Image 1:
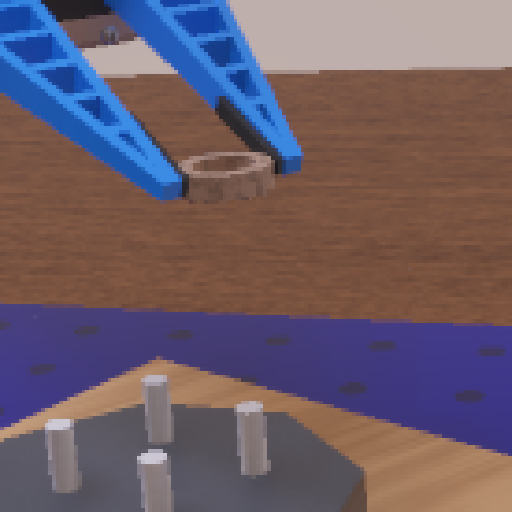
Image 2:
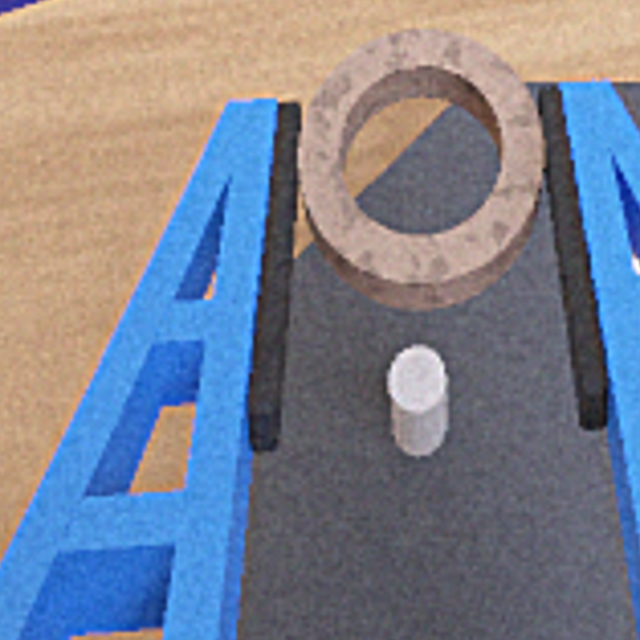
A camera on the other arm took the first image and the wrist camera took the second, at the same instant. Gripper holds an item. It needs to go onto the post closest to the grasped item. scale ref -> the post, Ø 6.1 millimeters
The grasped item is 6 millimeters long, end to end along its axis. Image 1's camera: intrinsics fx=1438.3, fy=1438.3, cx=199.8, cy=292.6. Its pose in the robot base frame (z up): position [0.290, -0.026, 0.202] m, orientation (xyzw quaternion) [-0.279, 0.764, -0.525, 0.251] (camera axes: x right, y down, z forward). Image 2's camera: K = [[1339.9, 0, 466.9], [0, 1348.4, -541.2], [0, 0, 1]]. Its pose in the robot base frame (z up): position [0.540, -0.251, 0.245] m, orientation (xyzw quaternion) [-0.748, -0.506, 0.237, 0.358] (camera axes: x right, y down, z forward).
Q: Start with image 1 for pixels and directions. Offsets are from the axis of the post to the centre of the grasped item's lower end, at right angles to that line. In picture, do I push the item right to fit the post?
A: Yes
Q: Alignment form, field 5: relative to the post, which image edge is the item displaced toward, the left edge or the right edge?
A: Left edge
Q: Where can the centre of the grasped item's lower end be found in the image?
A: x=225, y=190
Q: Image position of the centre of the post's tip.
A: x=249, y=407
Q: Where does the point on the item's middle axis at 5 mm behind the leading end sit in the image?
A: x=223, y=166
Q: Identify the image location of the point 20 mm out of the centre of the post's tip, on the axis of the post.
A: x=242, y=322
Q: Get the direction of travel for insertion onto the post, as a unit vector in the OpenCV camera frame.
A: [0.09, 0.94, 0.32]
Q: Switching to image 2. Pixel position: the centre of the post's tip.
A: x=417, y=378
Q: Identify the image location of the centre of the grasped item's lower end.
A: x=422, y=177
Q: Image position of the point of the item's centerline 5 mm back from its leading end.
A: x=421, y=150
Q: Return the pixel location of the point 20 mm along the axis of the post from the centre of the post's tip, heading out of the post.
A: x=414, y=309
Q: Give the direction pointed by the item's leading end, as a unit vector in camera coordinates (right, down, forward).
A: [-0.01, 0.78, 0.63]
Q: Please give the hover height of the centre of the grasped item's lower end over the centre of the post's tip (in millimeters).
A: 50
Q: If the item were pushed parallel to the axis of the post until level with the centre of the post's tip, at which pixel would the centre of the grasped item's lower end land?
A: x=428, y=378
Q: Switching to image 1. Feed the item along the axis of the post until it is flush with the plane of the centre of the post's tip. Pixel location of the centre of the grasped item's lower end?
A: x=244, y=408
